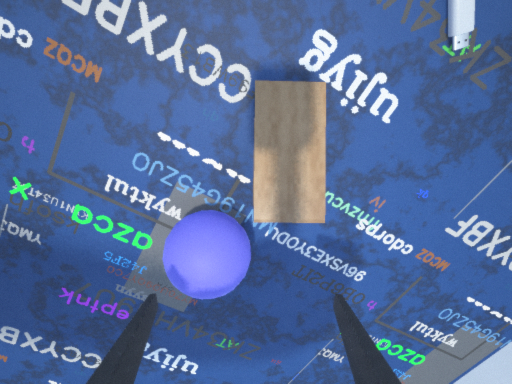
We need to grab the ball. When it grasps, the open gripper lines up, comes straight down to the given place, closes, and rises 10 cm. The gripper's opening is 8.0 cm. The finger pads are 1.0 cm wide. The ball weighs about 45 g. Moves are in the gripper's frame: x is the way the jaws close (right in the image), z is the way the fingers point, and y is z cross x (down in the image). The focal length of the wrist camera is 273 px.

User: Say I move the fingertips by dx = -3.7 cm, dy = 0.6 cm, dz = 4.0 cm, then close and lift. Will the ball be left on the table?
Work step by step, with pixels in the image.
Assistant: Open fingertips: (116, 255) and (252, 256)
Their height above the table: 3.1 cm
Way in: clear.
The fingers overlap it by 2.1 cm from their tips.
Width at the pads: 5.0 cm
Once gripped, the pads press on it about 10° from head-on.
Weight: about 45 g
Center of mass: (208, 253), 0.2 cm horizontally from the middle of where it's gripped
The pads can hold that.
Answer: No.

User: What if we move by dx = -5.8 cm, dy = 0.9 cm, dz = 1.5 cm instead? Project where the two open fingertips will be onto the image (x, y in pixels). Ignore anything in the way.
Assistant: (52, 290) and (211, 290)

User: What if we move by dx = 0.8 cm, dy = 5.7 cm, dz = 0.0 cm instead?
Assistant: (185, 380) and (333, 378)
